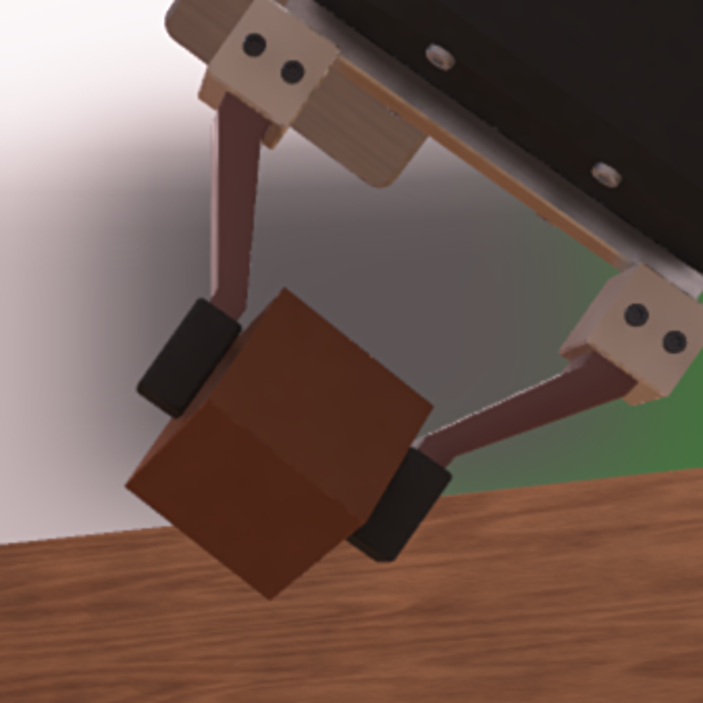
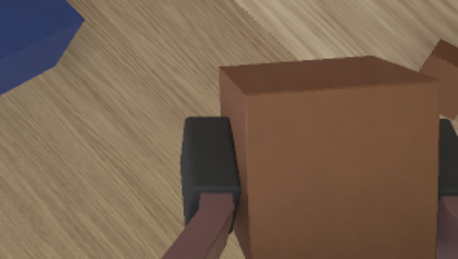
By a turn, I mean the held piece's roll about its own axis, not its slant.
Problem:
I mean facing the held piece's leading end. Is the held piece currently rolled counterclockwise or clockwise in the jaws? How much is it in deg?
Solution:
Clockwise, 5 deg

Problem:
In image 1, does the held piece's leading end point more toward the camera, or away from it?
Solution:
Toward

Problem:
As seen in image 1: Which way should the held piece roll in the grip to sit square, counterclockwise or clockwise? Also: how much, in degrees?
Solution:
Counterclockwise, 5 deg

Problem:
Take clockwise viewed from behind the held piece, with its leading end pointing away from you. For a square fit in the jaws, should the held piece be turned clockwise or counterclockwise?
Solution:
Clockwise
